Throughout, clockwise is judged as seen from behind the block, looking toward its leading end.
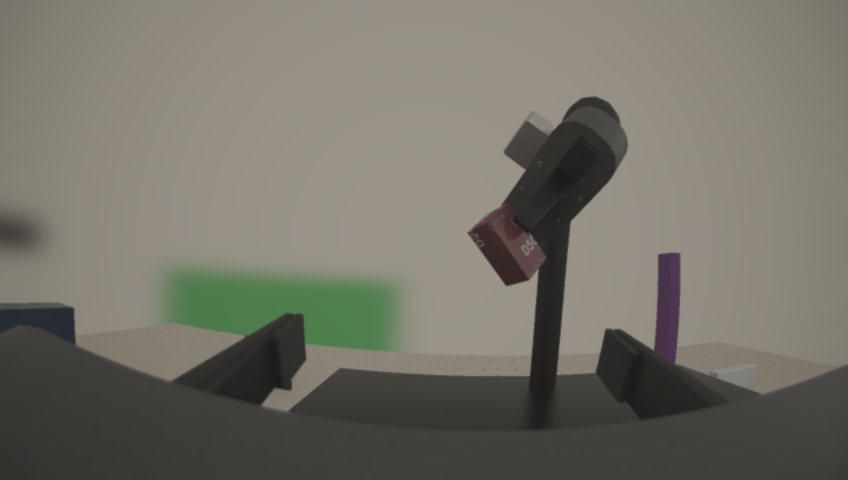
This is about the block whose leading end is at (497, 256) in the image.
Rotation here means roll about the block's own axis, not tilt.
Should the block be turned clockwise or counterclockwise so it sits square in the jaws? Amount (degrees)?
Clockwise, 19°
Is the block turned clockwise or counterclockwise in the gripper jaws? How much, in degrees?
Counterclockwise, 19°
